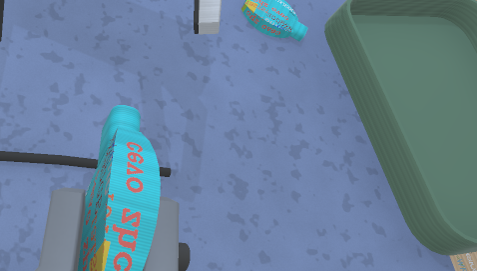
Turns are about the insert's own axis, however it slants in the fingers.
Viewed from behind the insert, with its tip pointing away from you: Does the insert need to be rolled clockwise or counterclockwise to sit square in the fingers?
counterclockwise
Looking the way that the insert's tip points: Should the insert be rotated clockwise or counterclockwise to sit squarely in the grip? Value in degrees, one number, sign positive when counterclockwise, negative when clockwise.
15
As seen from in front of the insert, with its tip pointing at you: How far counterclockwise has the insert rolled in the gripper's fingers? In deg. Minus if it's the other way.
15
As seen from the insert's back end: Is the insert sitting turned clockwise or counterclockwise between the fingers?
clockwise
